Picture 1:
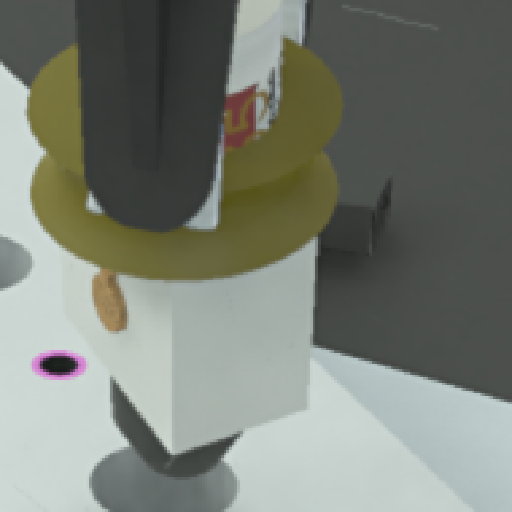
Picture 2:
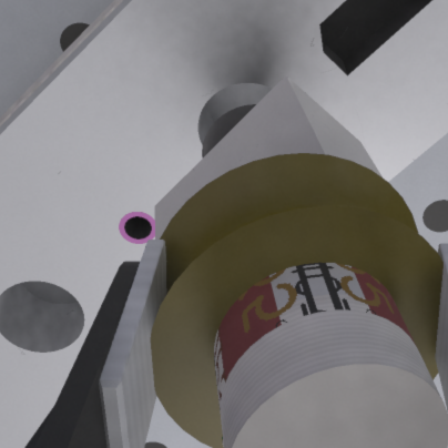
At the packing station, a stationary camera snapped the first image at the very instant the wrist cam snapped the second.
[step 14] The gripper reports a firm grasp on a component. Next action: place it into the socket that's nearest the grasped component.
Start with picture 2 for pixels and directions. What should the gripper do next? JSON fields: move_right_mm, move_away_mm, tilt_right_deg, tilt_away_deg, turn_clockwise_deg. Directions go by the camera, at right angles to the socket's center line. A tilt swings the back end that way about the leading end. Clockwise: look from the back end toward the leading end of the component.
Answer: {"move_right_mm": 0.1, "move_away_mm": 2.5, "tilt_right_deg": -9, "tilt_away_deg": 1, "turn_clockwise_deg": 0}
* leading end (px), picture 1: (181, 449)
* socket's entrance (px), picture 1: (163, 483)
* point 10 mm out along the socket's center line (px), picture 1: (165, 425)
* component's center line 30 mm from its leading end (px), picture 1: (182, 284)
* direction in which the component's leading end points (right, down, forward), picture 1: [0.07, 0.74, 0.67]
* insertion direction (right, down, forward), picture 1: [0.03, 0.83, 0.56]
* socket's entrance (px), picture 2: (247, 128)
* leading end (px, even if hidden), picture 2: (247, 132)
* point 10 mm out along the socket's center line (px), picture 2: (246, 151)
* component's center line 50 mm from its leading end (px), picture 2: (294, 294)
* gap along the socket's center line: 6.5 mm
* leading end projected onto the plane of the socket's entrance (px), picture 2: (247, 118)
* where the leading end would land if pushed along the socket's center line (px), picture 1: (179, 487)
